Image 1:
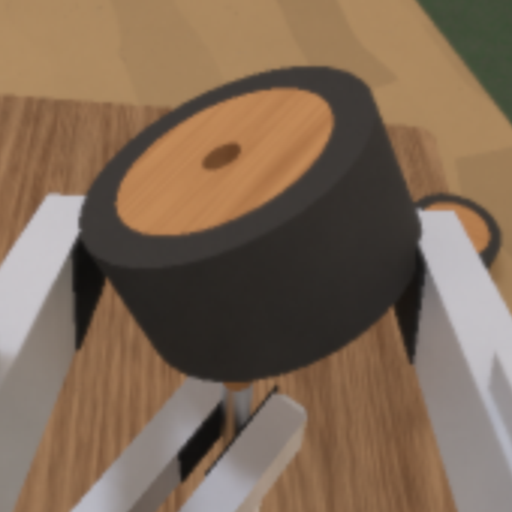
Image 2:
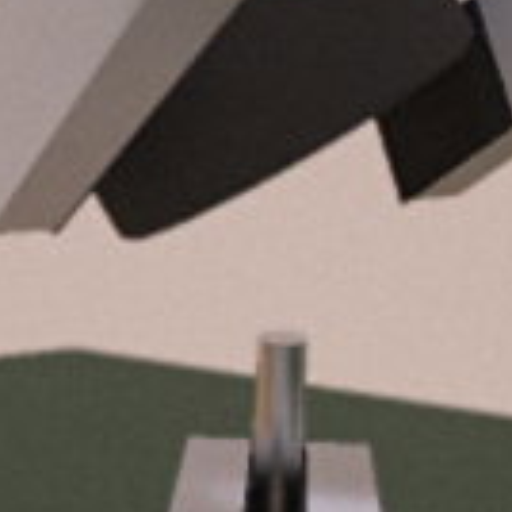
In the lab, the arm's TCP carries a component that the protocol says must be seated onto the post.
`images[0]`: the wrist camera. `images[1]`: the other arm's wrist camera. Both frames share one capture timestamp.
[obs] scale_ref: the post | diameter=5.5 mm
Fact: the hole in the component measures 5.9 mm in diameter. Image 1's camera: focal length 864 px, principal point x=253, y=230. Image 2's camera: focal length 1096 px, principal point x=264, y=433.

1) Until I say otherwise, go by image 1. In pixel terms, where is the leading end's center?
x=281, y=272

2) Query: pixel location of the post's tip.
x=237, y=375

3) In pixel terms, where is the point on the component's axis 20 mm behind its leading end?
x=227, y=167

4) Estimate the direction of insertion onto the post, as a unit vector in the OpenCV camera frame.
[-0.03, 0.56, 0.83]

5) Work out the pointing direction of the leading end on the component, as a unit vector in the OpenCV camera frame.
[0.39, 0.74, 0.54]

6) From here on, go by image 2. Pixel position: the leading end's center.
x=293, y=140

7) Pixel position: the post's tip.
x=283, y=337

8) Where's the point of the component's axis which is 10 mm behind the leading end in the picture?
x=249, y=56

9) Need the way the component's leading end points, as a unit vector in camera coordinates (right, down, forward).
[0.49, 0.82, 0.30]

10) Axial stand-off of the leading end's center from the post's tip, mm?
19.3 mm

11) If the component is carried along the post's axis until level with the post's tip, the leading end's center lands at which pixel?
x=286, y=311

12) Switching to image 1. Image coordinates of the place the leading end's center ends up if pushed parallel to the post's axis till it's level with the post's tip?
x=275, y=331

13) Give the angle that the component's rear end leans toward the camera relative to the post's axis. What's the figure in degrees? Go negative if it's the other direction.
-19

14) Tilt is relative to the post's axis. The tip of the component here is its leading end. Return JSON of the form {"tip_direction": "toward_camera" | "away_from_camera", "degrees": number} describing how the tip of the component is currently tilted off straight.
{"tip_direction": "toward_camera", "degrees": 19}

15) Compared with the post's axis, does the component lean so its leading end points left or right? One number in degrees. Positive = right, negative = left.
26

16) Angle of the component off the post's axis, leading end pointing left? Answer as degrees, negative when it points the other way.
-26

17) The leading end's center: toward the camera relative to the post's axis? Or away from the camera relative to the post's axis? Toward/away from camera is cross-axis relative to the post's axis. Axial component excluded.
away

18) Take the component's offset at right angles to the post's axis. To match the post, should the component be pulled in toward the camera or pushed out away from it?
Pulled in

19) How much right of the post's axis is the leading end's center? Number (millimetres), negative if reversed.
5.9

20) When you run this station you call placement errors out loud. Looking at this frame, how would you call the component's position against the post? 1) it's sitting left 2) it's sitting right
2

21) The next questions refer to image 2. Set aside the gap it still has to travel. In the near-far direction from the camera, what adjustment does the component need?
Move it nearer the camera.

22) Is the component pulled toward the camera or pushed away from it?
pushed
